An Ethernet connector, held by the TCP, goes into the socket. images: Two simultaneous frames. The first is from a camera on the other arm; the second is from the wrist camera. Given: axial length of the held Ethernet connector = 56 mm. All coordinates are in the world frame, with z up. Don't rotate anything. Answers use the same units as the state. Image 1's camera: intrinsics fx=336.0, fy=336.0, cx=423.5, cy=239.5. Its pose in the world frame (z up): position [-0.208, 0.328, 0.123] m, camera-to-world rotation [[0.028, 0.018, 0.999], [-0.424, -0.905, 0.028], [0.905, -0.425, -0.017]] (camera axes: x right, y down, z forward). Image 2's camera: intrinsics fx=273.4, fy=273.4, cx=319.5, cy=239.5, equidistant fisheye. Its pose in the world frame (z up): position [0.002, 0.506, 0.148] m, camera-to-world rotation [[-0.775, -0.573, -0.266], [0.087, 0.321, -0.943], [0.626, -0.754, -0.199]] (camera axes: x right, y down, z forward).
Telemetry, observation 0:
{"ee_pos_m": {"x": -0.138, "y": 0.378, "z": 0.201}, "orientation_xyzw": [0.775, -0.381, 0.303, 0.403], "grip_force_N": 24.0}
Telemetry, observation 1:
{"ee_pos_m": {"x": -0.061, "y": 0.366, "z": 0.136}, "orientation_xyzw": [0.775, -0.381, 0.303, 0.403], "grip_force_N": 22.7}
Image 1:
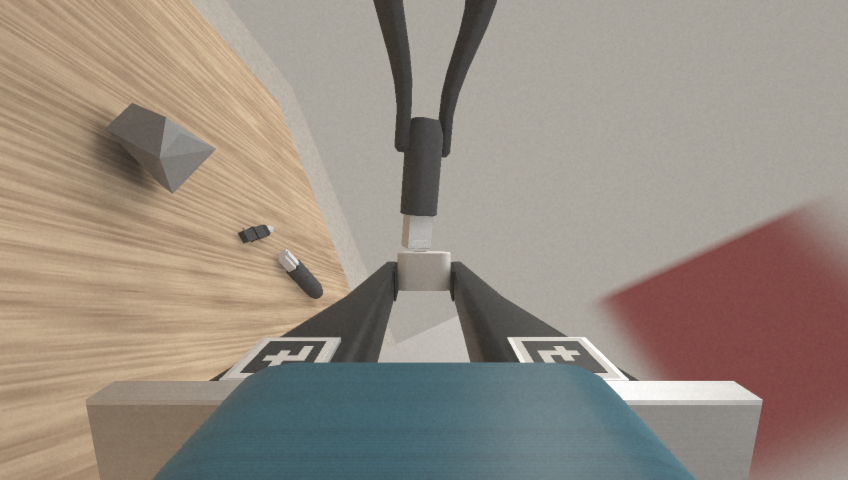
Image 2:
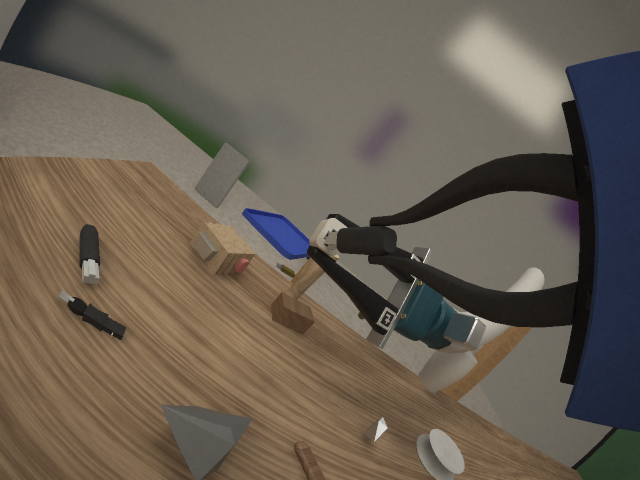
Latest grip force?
22.7 N

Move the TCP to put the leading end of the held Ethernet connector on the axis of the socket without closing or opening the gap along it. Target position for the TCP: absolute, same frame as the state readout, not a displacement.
{"x": -0.062, "y": 0.365, "z": 0.138}

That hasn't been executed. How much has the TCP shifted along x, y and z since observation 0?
{"x": 0.077, "y": -0.012, "z": -0.065}

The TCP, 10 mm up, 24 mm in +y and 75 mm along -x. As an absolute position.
{"x": -0.136, "y": 0.390, "z": 0.146}
